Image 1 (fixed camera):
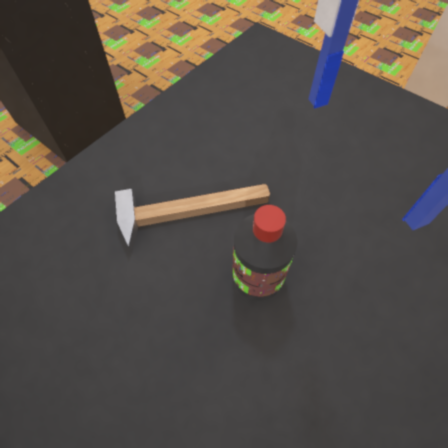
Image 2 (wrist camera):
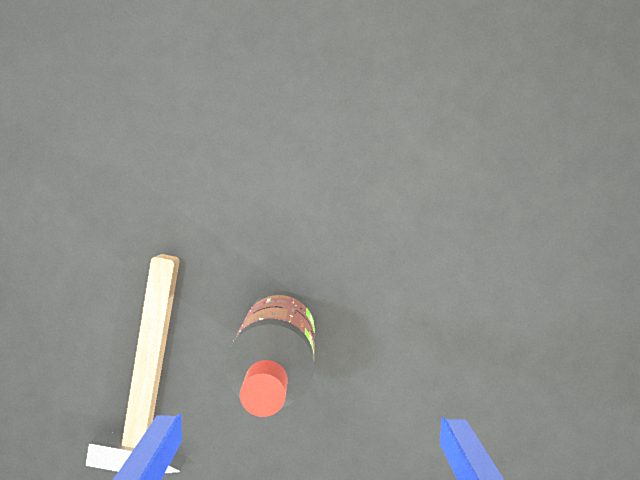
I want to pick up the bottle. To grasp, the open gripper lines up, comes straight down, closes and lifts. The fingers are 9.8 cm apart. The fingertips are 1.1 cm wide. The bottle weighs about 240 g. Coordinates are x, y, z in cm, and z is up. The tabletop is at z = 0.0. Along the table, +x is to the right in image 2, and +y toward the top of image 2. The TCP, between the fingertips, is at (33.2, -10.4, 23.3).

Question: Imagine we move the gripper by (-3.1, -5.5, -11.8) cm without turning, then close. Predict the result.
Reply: It slips out as the fingers close.

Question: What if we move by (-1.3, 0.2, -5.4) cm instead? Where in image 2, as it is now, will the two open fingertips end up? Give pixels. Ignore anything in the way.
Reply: (189, 362) and (384, 365)

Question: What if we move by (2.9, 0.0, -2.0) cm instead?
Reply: (265, 400) and (496, 403)
